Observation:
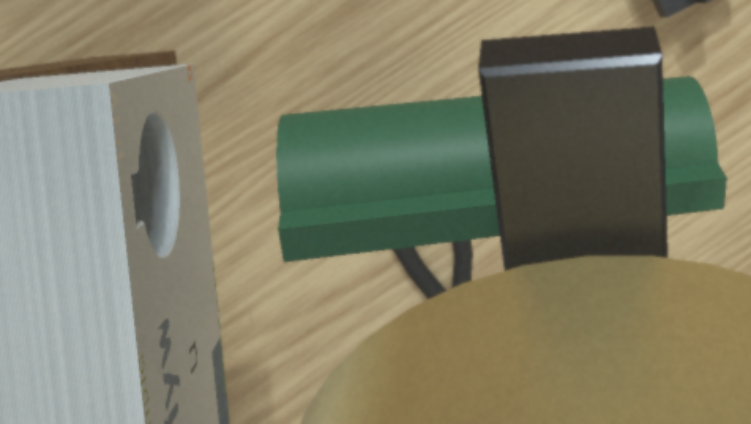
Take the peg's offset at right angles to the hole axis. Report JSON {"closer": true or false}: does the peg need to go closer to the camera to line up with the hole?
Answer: {"closer": false}
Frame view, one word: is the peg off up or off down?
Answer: down
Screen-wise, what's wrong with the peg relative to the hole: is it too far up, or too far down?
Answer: It's too far down on the screen.
